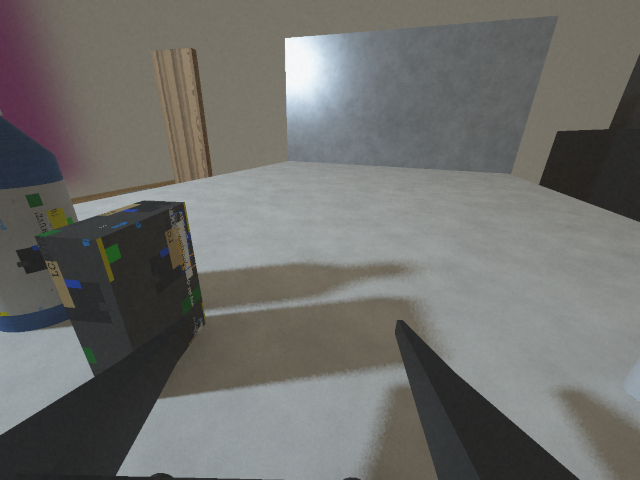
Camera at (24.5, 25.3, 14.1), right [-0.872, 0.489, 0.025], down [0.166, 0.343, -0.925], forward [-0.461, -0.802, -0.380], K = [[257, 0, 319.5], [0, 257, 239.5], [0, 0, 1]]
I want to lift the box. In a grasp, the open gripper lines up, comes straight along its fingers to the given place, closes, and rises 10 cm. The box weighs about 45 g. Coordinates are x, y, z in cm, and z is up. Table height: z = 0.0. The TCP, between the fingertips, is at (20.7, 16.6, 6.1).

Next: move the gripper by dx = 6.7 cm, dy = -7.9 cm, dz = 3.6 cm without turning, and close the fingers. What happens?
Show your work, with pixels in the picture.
Open fingertips: (28, 216) and (203, 221)
Their height above the table: 9.7 cm
Way in: clear.
The fingers overlap it by 3.0 cm from their tips.
Width at the pads: 3.0 cm
Once gripped, the pads press on it head-on.
Weight: about 45 g
Center of mass: (146, 292)
The pads can hold that.
Answer: It's held firmly, and lifts cleanly.

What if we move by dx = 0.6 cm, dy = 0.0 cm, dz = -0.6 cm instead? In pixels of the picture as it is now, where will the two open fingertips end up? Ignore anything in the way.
(180, 336) and (383, 341)

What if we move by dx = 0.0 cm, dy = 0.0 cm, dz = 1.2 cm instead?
(189, 299) and (399, 304)

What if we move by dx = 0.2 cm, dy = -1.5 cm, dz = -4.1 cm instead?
(198, 365) and (362, 369)

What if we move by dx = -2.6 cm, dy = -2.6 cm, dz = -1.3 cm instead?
(241, 299) and (393, 303)
